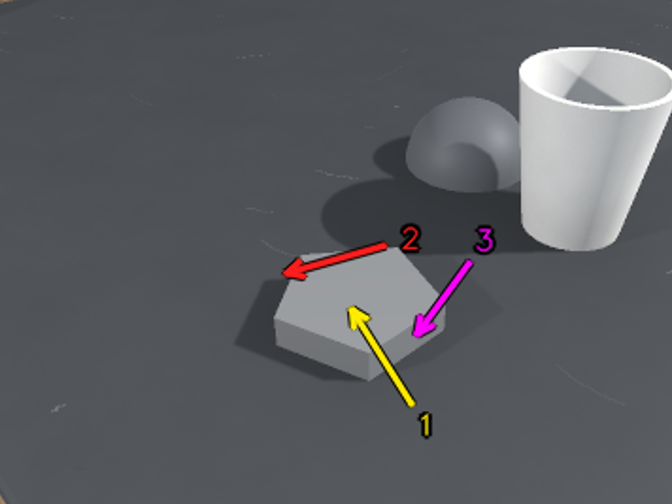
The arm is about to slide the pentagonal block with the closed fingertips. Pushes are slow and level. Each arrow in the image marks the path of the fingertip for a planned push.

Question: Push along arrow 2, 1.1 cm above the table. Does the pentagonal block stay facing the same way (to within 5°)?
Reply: No.
